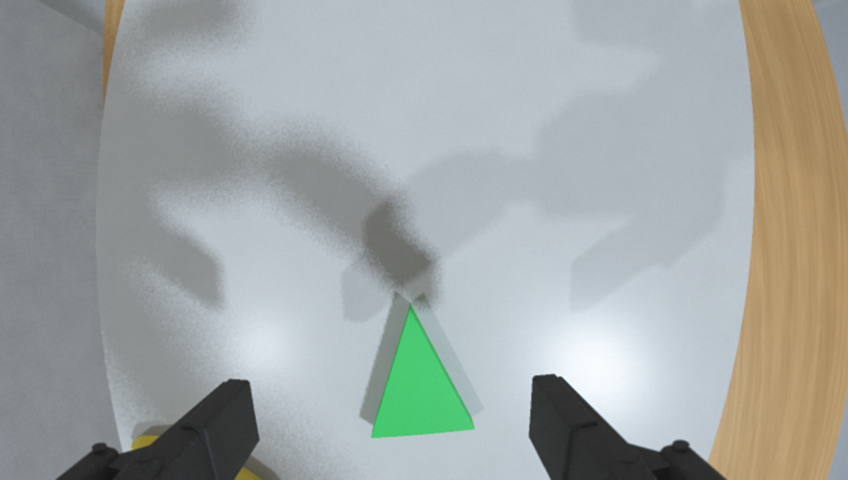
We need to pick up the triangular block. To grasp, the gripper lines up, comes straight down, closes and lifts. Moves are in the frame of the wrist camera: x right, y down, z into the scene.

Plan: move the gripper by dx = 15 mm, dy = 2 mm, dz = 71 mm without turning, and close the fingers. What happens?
It's held firmly, and lifts cleanly.

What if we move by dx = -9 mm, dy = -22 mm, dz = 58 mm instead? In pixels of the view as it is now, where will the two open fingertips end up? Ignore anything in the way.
[279, 323] and [484, 320]

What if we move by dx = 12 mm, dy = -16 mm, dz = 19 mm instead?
[296, 358] and [549, 350]

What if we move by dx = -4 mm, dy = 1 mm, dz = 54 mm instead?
[288, 371] and [494, 368]

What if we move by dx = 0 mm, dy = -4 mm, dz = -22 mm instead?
[229, 423] and [547, 420]

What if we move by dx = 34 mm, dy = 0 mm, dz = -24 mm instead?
[330, 450] and [644, 424]

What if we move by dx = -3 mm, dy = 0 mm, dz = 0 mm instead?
[248, 410] and [522, 408]
